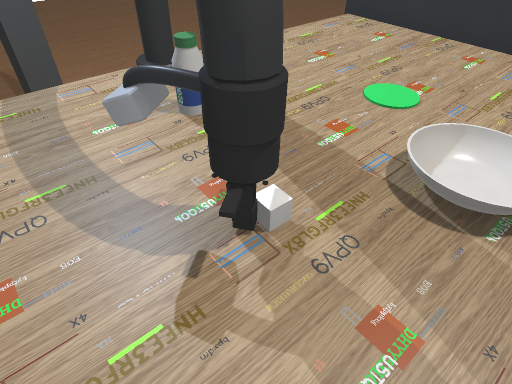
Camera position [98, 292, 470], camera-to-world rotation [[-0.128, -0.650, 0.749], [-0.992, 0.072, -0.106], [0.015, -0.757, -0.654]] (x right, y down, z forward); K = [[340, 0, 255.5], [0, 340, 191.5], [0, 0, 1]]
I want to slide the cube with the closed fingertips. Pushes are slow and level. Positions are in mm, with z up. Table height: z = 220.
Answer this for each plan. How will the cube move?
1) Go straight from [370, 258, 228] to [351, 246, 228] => It slides along with almost no turn.
